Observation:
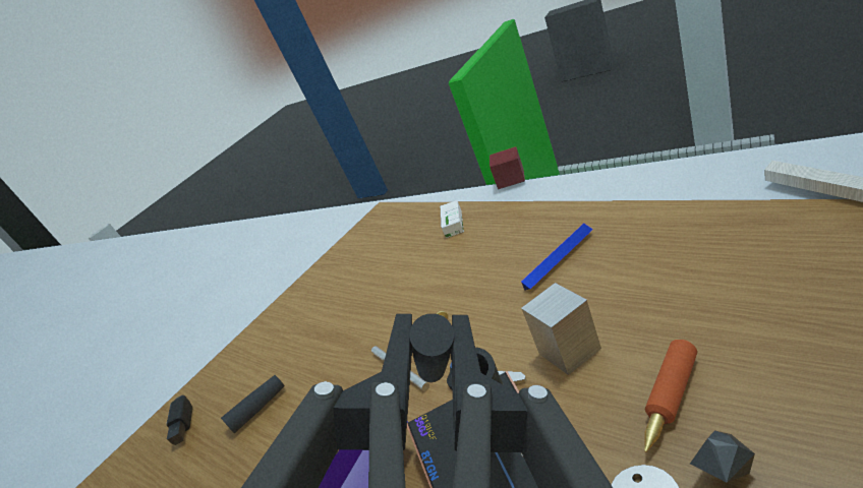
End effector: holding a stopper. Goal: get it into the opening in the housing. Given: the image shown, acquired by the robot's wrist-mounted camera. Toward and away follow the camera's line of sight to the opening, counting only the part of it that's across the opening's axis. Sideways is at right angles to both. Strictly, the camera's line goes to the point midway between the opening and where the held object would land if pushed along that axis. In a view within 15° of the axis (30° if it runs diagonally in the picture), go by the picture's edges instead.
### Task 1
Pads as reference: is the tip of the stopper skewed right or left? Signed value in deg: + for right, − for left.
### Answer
0
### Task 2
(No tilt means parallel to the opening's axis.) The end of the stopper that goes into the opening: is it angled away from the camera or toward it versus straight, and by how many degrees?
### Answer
Away from the camera, 17°
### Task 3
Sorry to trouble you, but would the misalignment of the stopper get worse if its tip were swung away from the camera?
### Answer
Yes
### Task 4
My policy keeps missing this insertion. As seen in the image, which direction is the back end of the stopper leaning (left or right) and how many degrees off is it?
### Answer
Right, 9 degrees
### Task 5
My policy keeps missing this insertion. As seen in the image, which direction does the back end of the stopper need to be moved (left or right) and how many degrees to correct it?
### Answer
Left, 9 degrees
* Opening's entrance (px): [472, 367]
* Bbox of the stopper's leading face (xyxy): [417, 355, 445, 382]
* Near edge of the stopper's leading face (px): [437, 381]
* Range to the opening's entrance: 20.3 cm
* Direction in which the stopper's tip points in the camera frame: [-0.01, 0.45, 0.89]
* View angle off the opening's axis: 28 degrees
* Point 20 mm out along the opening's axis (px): [460, 342]
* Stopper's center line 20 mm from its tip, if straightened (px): [415, 342]
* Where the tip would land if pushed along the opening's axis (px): [439, 381]
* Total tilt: 20 degrees
